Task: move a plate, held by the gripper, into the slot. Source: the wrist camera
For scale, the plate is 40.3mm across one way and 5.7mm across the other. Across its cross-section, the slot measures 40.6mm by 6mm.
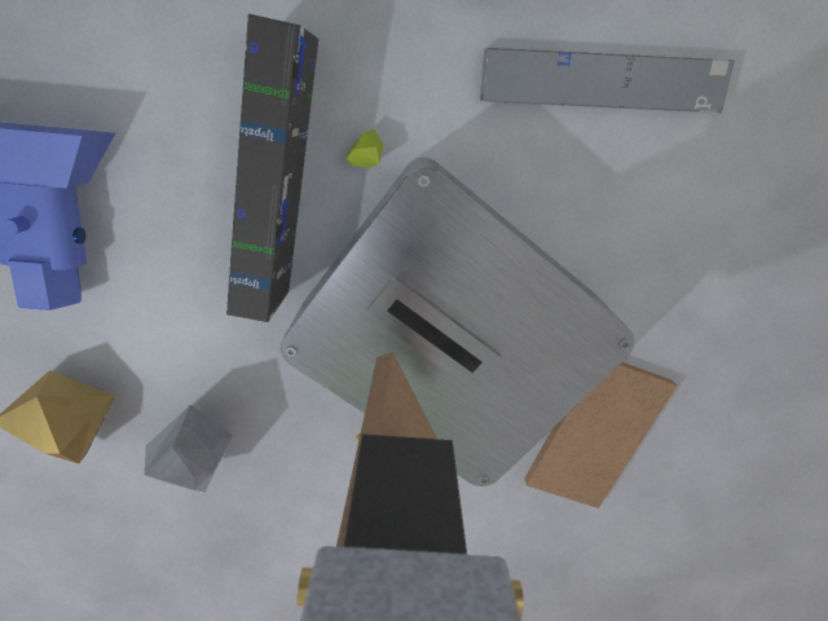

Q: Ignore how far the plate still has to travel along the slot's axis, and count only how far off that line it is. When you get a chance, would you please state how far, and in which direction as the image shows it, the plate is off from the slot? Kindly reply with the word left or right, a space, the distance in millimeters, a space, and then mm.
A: left 9.9 mm

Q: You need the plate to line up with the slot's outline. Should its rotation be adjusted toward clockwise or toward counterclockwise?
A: It should be adjusted toward counterclockwise.

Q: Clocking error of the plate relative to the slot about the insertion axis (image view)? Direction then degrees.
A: CW 28 deg

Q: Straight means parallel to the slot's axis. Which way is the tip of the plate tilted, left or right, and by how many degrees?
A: Right, 3 degrees

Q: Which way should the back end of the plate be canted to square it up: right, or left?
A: It should be canted right.

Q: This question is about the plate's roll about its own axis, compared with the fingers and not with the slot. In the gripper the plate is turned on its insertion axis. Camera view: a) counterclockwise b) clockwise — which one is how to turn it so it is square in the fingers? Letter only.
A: b

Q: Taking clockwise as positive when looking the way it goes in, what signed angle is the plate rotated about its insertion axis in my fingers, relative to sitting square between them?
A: -28°

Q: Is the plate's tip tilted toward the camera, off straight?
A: Yes.

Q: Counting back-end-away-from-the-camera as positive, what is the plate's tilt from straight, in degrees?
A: 5 degrees

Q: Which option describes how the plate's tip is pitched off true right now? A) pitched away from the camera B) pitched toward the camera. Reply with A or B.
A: B

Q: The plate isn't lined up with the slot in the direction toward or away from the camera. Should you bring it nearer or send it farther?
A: Nearer

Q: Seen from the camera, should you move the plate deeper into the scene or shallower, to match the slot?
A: Shallower
